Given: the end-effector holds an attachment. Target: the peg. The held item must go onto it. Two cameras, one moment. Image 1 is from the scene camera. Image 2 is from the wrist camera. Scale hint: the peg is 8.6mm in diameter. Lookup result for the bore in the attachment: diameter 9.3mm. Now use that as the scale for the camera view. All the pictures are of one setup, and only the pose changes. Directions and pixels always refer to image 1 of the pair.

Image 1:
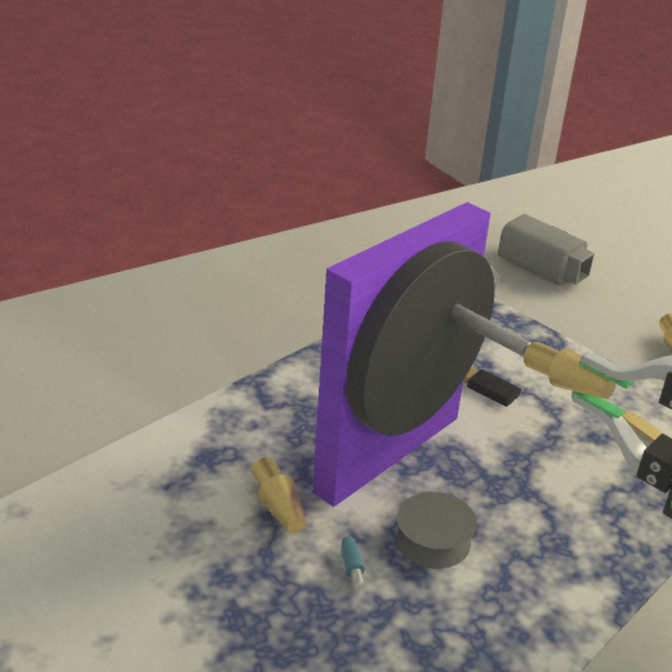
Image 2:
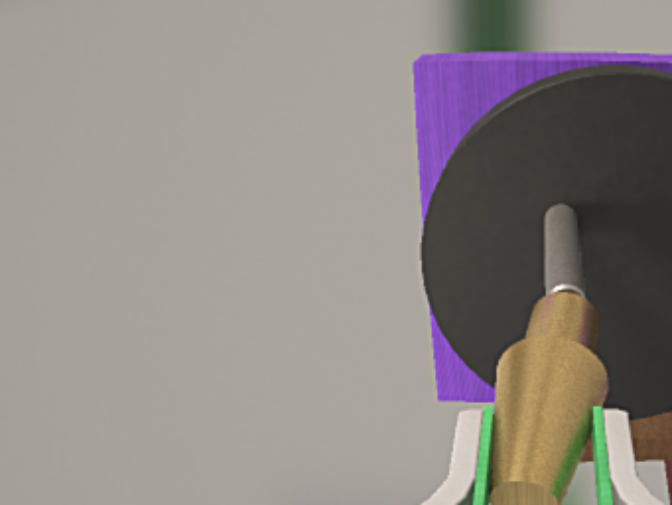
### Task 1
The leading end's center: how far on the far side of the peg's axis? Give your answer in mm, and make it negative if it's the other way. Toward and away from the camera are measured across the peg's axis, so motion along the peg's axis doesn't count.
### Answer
-1.5
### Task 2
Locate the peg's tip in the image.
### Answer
(528, 350)
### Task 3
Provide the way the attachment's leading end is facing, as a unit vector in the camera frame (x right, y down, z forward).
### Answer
[-0.74, -0.34, 0.58]

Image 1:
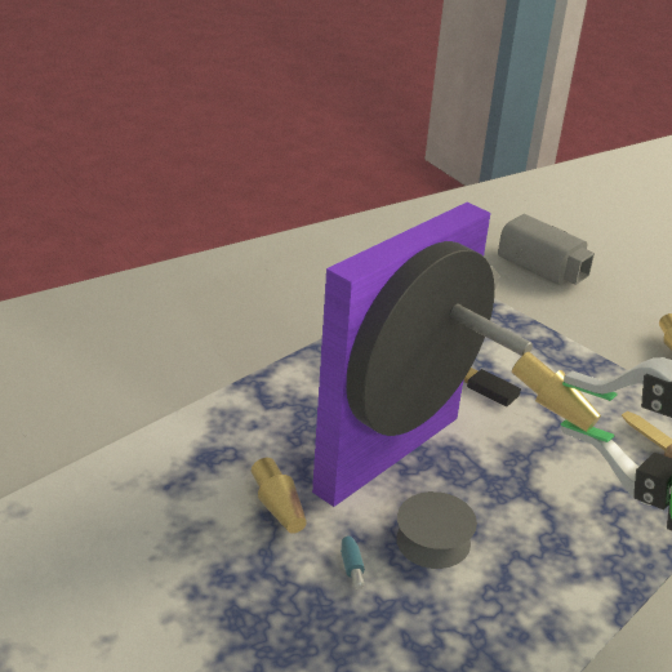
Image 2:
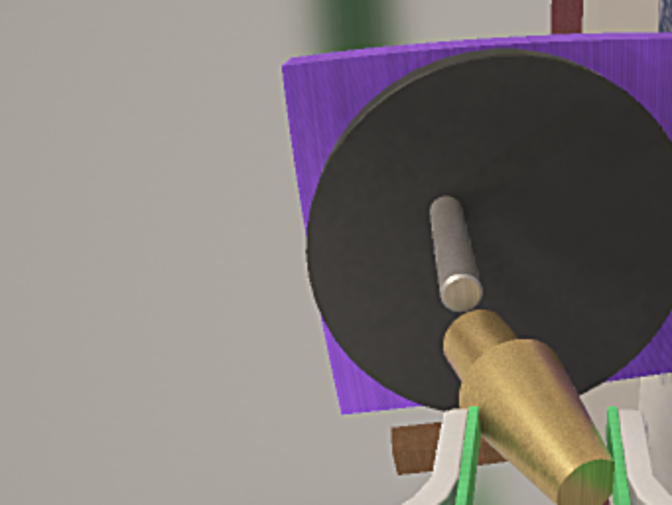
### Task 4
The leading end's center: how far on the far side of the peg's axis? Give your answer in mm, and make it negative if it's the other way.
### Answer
-6.5
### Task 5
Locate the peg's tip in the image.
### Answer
(528, 350)
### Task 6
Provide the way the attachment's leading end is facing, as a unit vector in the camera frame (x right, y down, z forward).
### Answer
[-0.73, -0.62, 0.28]

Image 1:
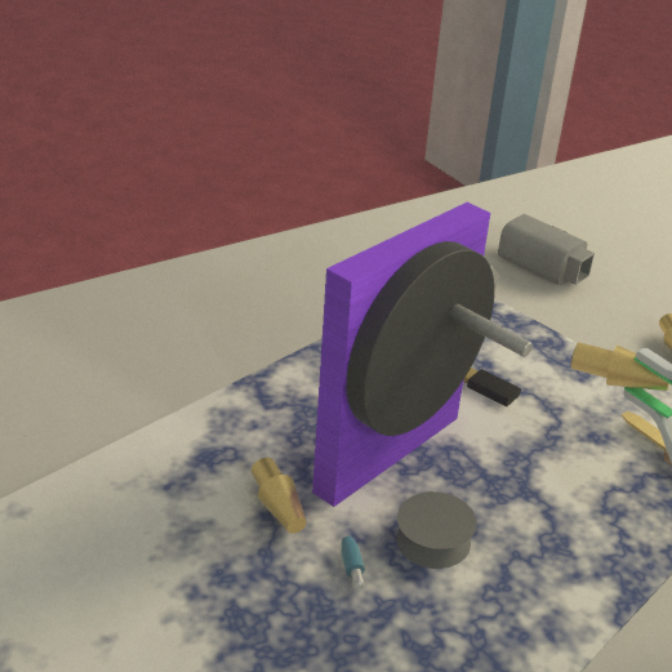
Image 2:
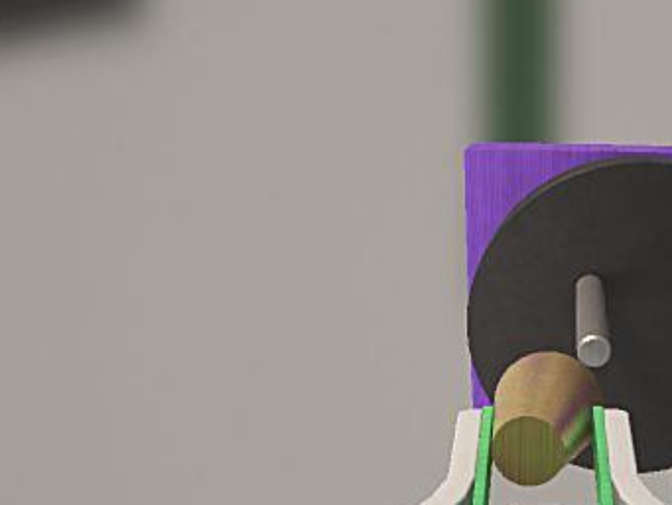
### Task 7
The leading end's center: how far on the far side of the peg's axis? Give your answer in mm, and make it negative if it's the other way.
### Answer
-2.4
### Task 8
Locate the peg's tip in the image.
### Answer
(528, 350)
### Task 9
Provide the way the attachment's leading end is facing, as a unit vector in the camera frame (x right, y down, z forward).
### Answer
[-0.93, -0.25, 0.27]

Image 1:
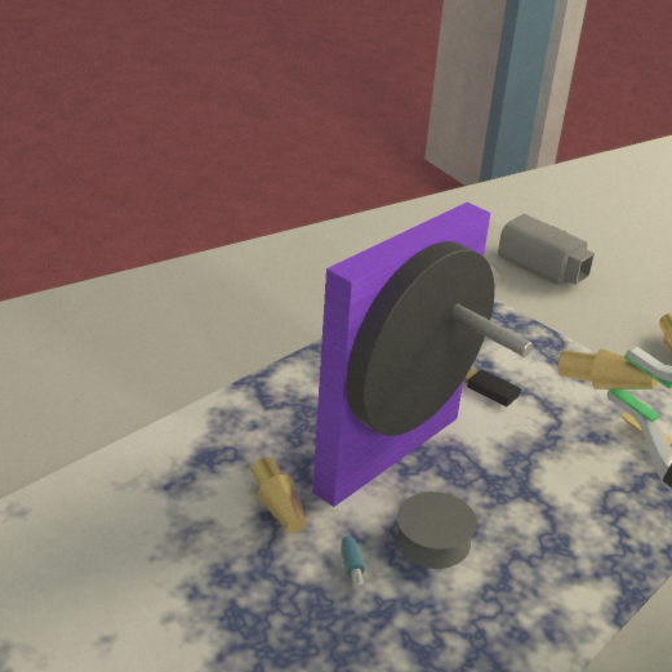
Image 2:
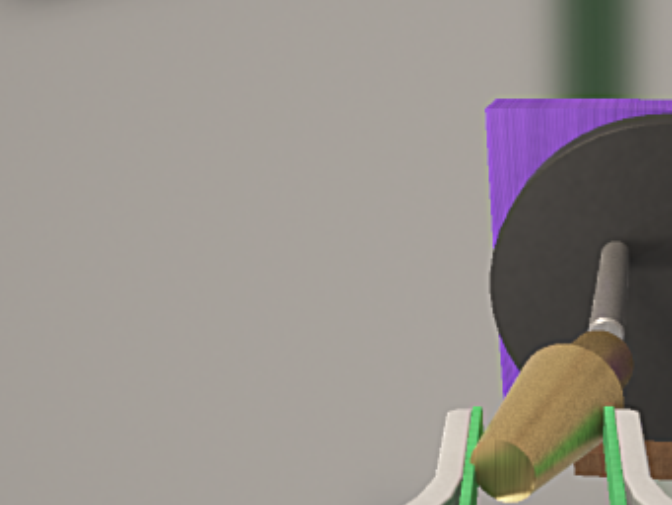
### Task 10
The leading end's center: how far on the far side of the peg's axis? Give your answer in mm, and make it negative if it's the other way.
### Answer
3.6
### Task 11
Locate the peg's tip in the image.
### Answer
(528, 350)
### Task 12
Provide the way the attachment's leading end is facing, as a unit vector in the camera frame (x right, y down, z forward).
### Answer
[-0.90, -0.15, 0.42]
